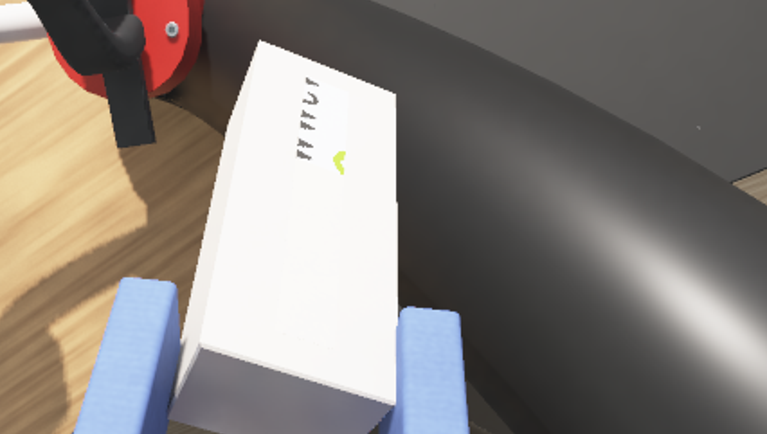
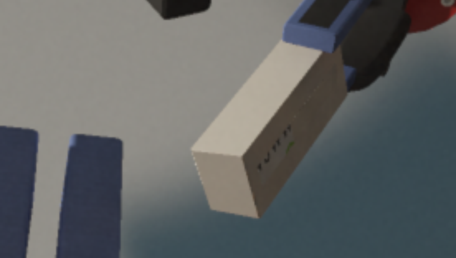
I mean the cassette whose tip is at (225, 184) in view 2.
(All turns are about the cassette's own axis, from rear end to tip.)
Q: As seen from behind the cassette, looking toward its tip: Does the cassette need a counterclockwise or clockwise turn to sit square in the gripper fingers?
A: counterclockwise
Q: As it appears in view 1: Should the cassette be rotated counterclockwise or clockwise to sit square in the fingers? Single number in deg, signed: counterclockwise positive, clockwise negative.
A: 17
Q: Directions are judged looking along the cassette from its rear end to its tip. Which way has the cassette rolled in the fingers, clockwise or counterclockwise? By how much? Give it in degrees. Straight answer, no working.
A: clockwise, 17°
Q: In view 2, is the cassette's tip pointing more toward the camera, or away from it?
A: toward
